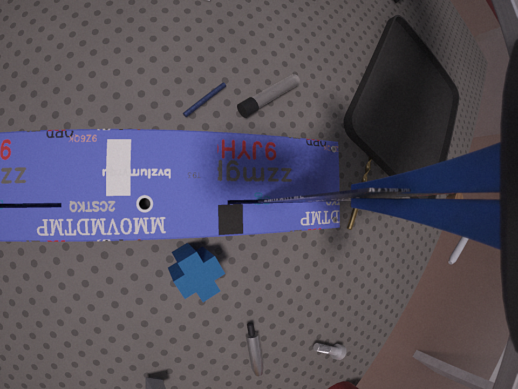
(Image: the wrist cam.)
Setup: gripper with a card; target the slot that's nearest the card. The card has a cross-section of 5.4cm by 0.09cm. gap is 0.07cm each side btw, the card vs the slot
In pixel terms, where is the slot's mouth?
(273, 201)
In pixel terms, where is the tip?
(302, 201)
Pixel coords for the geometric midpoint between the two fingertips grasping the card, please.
(355, 195)
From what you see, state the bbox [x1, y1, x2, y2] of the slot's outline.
[227, 198, 312, 204]
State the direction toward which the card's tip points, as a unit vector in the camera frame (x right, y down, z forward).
[-0.34, 0.05, 0.94]
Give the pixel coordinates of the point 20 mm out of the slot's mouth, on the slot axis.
(289, 201)
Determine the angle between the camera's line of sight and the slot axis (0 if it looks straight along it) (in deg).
26
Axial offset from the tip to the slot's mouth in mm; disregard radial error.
11.5 mm
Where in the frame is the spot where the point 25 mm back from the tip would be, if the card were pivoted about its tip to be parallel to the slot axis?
(328, 202)
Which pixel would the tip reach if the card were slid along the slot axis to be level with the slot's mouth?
(292, 200)
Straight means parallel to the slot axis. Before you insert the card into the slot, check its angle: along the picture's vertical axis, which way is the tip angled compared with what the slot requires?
Down
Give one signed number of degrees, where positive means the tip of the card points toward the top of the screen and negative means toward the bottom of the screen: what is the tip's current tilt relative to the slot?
-3
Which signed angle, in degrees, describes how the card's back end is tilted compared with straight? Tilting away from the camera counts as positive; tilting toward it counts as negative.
-3°
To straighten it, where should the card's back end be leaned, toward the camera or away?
It should be leaned away from the camera.
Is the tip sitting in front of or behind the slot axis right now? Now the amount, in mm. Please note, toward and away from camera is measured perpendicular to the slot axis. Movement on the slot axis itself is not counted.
12.9 mm behind
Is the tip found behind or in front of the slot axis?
behind
